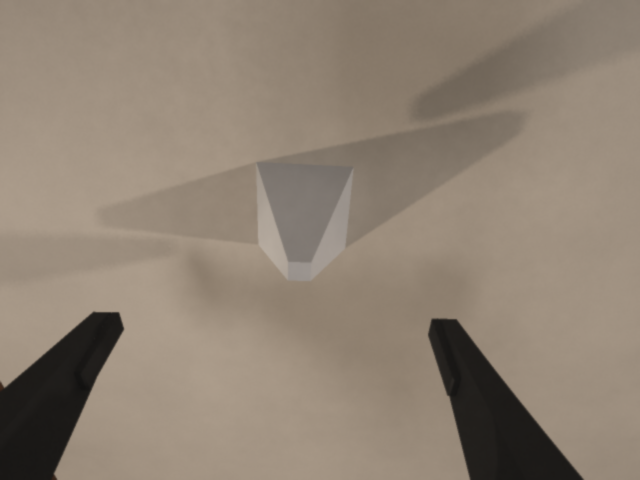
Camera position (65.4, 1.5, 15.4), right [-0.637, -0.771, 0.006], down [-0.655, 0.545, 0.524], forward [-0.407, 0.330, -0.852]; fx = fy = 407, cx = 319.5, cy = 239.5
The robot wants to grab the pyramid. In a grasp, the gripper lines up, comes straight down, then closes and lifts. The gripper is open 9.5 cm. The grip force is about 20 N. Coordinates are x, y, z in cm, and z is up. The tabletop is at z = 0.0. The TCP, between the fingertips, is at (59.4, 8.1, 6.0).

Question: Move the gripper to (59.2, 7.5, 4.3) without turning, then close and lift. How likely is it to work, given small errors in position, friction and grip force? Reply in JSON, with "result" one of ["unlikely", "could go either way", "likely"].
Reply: {"result": "could go either way"}

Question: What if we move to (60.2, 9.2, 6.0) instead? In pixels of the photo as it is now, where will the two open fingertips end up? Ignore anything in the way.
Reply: (78, 322) and (385, 328)

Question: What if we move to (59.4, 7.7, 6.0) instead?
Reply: (130, 313) and (440, 319)

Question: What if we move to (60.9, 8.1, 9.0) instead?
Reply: (15, 375) and (427, 382)

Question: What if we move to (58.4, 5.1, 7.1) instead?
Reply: (203, 317) and (549, 324)

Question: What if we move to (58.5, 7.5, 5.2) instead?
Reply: (165, 311) and (453, 317)

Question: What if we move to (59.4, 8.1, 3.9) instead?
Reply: (147, 280) and (416, 286)
